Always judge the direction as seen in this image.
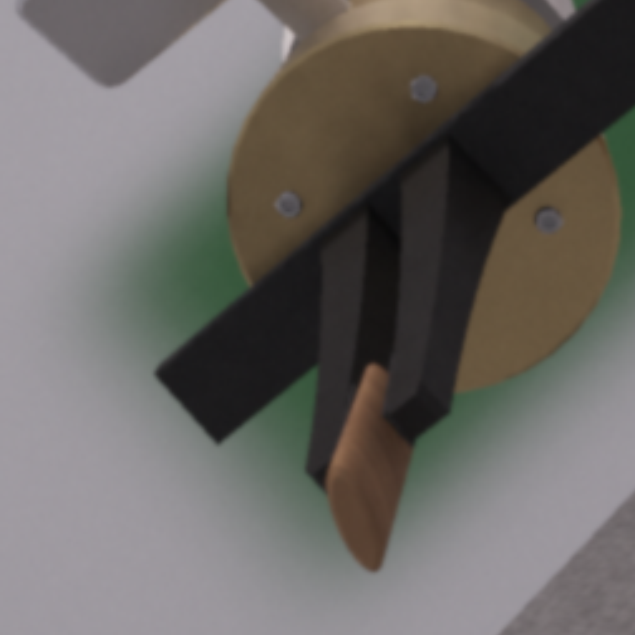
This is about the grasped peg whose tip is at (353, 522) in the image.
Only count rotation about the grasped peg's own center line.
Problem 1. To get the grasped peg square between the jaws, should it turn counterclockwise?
Yes
